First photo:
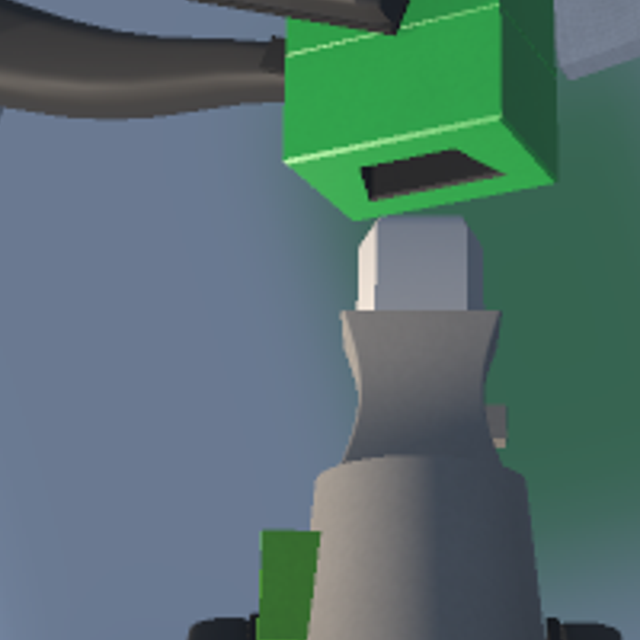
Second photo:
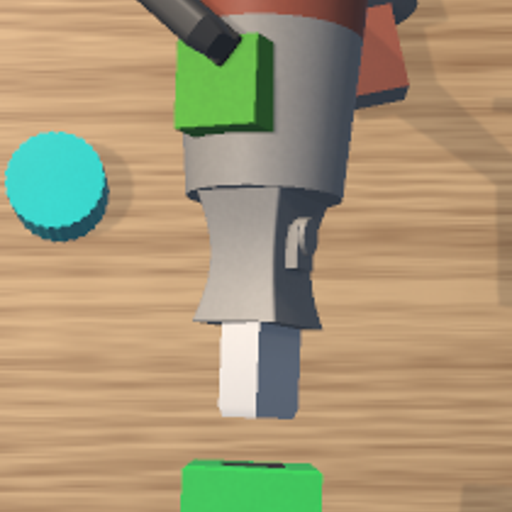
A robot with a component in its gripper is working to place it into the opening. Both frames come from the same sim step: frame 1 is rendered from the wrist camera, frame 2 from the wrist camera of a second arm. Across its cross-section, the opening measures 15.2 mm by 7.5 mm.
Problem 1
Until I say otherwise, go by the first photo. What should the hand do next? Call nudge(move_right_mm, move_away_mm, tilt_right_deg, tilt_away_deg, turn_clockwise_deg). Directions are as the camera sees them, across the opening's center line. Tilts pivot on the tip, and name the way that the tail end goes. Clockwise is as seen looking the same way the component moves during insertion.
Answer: nudge(0.1, -0.2, 0, 0, -25)
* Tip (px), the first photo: [421, 226]
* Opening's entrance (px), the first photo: [421, 173]
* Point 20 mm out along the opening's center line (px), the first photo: [421, 350]
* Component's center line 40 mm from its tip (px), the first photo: [420, 601]
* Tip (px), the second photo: [255, 417]
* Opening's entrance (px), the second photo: [252, 464]
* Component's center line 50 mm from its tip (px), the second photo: [270, 29]
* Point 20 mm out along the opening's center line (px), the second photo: [258, 308]
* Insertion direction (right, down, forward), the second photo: [-0.04, 1.00, -0.02]
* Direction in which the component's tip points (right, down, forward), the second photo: [-0.04, 1.00, -0.02]
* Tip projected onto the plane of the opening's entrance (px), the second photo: [253, 464]
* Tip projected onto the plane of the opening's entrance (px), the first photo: [421, 174]
